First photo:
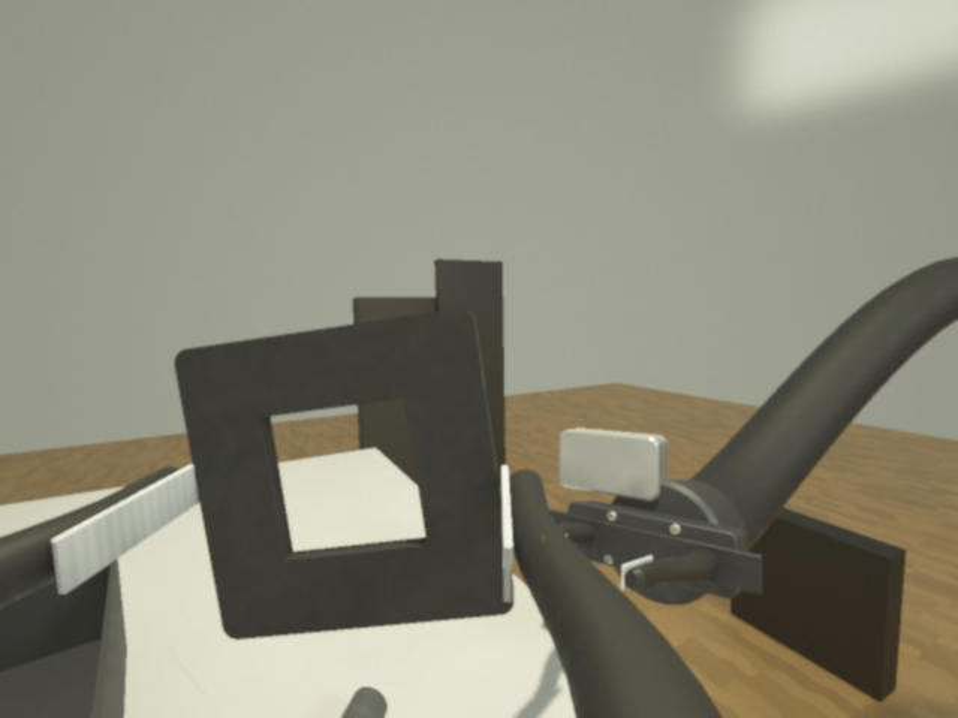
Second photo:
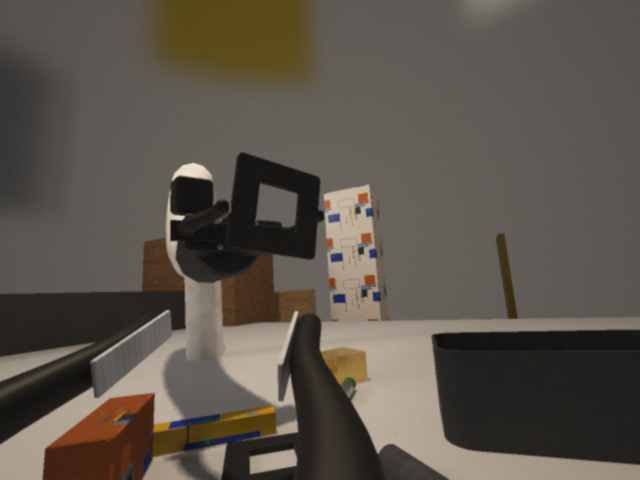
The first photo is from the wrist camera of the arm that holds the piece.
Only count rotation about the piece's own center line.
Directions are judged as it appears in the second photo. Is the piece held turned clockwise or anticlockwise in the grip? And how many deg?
clockwise, 8 deg

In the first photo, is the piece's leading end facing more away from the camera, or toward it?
away
